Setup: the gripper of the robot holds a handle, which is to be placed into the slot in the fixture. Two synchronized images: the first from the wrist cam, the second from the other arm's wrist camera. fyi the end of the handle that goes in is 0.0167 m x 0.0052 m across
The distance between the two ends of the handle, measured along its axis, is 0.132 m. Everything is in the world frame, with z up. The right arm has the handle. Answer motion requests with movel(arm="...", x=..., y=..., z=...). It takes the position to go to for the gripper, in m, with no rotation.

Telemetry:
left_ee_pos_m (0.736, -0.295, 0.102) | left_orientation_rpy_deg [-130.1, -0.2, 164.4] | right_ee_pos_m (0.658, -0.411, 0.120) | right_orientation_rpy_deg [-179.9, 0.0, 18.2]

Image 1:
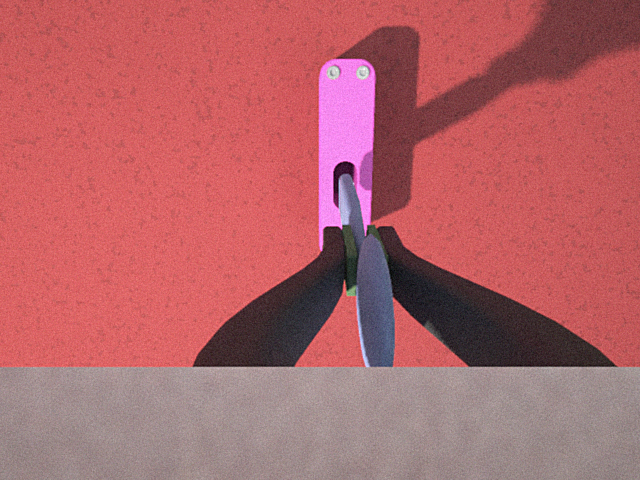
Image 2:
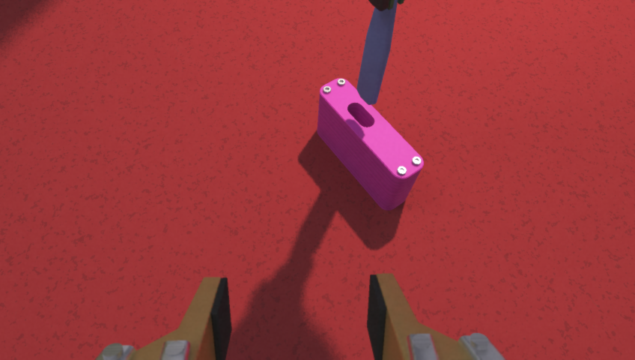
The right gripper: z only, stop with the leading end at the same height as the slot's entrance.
movel(arm="right", x=0.658, y=-0.411, z=0.105)
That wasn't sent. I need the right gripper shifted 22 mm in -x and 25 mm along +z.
movel(arm="right", x=0.636, y=-0.411, z=0.145)
